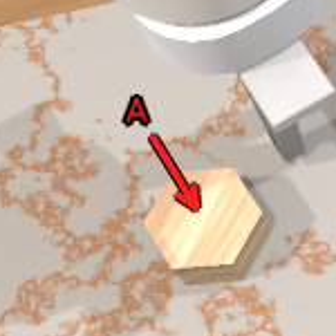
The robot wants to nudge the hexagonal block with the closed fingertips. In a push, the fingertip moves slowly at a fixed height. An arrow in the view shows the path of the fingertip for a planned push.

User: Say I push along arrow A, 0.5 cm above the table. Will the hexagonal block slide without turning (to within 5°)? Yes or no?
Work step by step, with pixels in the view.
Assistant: The push goes from [153, 137] to [195, 206].
In the view, it goes mostly down.
The center of mass is at [209, 226]. Projected to the push's height, it's at [213, 232].
The push's line passes through the center of mass.
Pushing down, through the center of mass, slides it with almost no turn.
Answer: Yes
